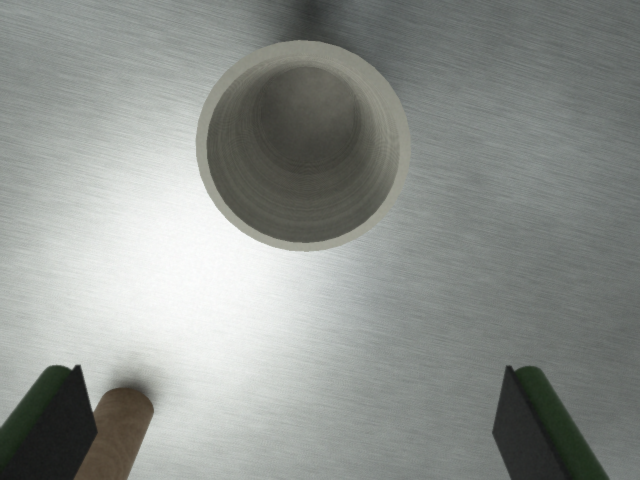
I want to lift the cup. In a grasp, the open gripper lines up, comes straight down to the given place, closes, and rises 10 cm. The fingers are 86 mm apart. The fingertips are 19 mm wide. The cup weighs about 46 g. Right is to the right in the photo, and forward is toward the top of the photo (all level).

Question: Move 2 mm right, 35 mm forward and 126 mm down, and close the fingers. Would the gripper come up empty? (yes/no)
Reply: no

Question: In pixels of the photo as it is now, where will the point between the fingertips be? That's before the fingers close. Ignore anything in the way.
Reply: (311, 114)

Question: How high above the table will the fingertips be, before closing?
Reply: 21 mm
